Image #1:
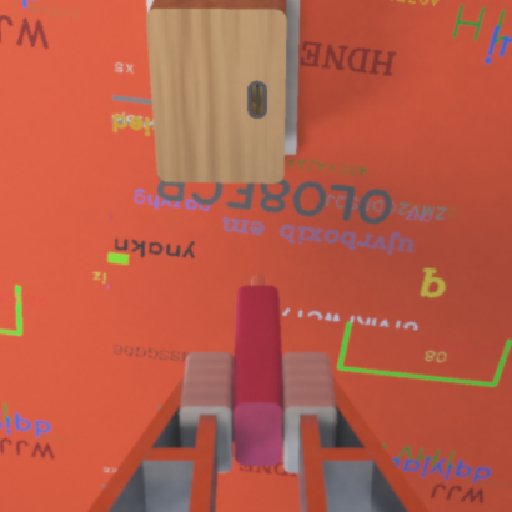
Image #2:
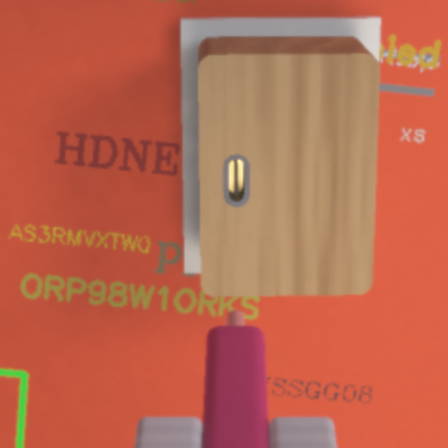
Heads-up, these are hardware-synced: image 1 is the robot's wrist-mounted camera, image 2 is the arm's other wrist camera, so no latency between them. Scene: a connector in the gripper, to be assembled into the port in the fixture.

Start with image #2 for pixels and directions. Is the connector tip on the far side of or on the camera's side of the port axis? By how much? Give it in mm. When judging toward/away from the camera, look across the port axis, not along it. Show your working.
Image #2: tip at (235, 336), port at (236, 180)
Image #1: tip at (258, 293), port at (257, 100)
Let g be the gap along the axis, d the offset away from image #2's camera, and s the offset to the right in image #2
s ≈ -2.7 mm
In image #2 it looks 20.6 mm out along the axis: 0.26 g + 0.96 d + 0.02 s = 20.6
In image #1 it looks 35.2 mm out along the axis: 0.41 g - 0.9 d + 0.15 s = 35.2
Solving: g = 84.1 mm, d = -1.3 mm
=> 1.3 mm to the camera's side
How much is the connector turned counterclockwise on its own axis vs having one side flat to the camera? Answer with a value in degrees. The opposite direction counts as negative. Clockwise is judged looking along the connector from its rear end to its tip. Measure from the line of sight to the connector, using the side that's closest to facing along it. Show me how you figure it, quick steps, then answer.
Across its tip, its midline runs from (226, 336) to (244, 336)
Square to the camera, that would run from (226, 336) to (244, 336)
So it's rolled about 0°
=> 0
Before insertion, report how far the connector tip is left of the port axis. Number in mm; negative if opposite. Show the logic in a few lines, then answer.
Tip at (235, 336), port at (236, 180)
Gap along the axis ≈ 83.8 mm
Pushed straight in, it lands at (222, 175)
Its miss has a component of 13.5 px left
Scale that way ≈ 4.92 px/mm
Offset = 13.5 / 4.92 = 2.7 mm
=> 2.7
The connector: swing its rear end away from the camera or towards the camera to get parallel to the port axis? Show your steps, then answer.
If it were straight, the connector would be seen about 23° from end-on
It's seen about 30° from end-on
Its rear end leans 30 - 23 = 7° away from the camera, so its tip points towards the camera
=> towards
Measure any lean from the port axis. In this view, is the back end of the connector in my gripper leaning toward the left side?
Yes
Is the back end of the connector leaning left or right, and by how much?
Left, 2°
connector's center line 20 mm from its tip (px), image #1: (258, 355)
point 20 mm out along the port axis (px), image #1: (254, 133)
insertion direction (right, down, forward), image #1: [0.03, -0.51, 0.86]
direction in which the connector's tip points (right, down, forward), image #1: [0.00, -0.40, 0.92]
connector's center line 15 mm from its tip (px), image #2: (235, 398)
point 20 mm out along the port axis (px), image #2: (240, 209)
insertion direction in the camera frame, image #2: [-0.03, -0.28, 0.96]
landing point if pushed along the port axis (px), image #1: (267, 104)
